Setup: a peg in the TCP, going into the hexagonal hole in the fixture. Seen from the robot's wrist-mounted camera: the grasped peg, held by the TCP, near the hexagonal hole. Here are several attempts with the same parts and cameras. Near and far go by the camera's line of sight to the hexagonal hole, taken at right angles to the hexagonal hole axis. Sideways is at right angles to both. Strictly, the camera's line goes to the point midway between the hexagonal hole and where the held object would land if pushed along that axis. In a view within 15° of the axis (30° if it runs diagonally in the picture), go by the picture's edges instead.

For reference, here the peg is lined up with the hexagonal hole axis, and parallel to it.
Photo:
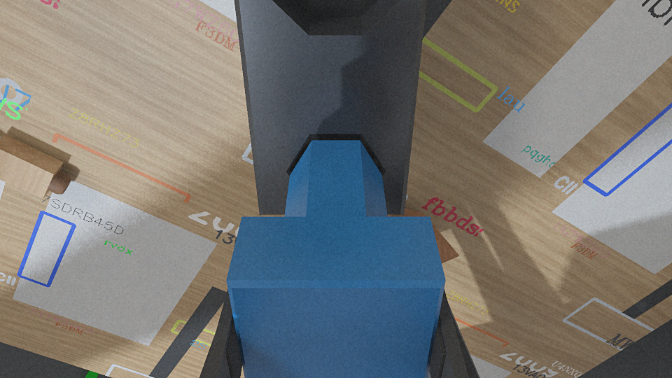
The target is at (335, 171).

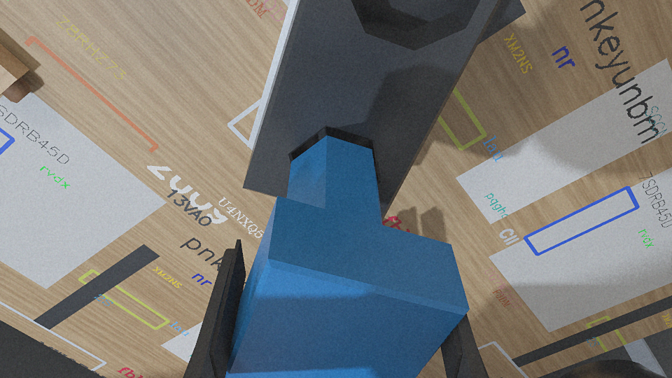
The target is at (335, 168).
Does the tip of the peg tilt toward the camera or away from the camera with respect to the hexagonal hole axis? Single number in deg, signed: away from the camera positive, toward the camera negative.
0
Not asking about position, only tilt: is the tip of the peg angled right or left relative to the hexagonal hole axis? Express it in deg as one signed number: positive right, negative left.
0

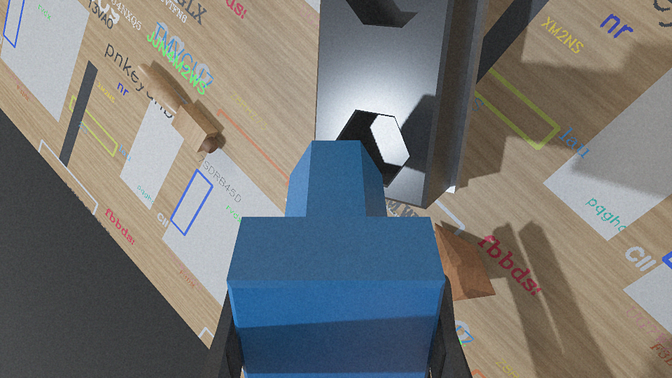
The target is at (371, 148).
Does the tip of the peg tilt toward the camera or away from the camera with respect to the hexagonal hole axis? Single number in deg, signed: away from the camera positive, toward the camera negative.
17
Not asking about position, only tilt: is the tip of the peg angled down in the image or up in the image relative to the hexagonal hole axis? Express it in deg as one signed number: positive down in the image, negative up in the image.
-30

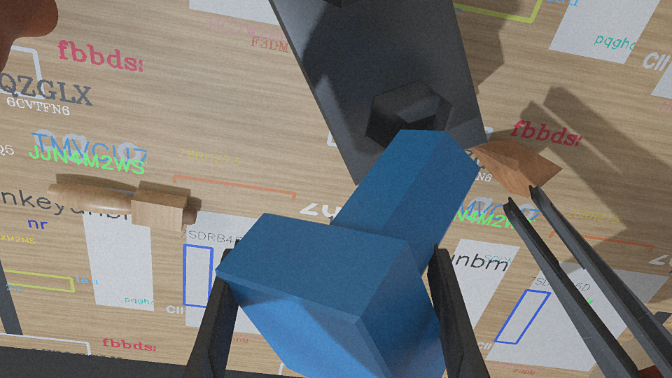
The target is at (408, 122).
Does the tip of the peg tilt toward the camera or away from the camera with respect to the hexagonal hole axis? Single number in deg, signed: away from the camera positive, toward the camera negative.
-2
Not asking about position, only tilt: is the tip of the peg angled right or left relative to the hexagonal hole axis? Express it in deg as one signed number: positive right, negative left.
34

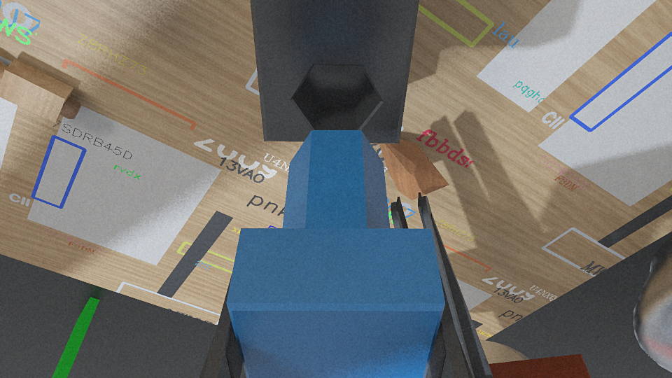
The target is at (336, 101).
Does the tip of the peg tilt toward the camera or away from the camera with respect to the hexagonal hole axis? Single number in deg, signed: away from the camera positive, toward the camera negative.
0
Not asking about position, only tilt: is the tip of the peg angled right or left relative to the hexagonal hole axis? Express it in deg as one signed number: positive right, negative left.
0

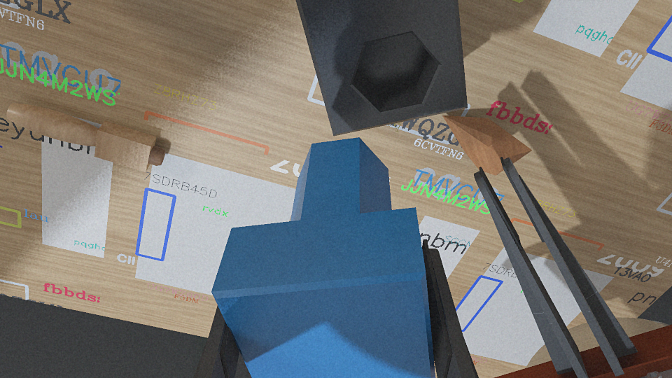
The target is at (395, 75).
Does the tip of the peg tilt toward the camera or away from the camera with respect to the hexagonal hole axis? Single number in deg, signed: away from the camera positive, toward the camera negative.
0
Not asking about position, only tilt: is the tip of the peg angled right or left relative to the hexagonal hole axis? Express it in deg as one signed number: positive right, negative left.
2

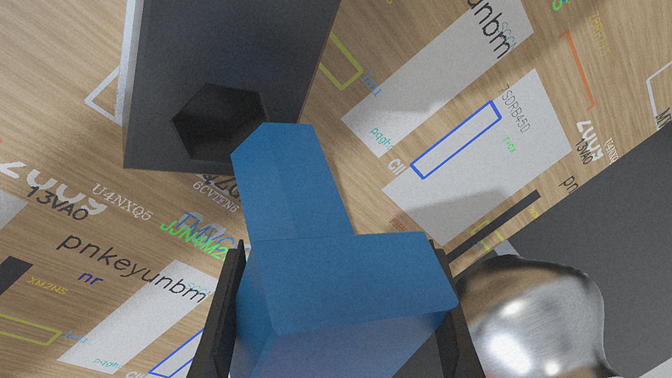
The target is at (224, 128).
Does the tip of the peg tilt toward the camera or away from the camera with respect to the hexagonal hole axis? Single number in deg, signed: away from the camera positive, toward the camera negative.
-9
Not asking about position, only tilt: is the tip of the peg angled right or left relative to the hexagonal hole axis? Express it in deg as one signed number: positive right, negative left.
3

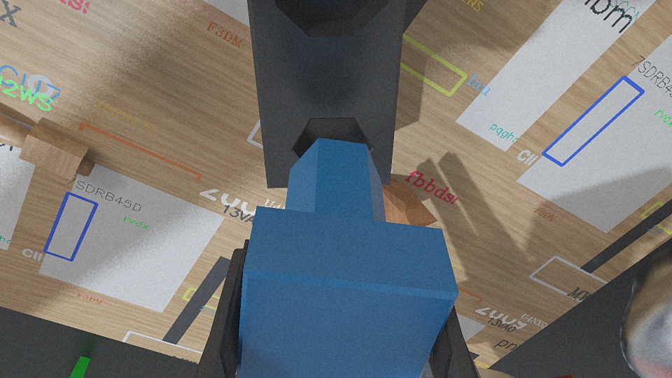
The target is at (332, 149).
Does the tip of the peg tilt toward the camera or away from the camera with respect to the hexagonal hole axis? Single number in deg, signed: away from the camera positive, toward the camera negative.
2
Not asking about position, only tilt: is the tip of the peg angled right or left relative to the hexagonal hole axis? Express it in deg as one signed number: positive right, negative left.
2
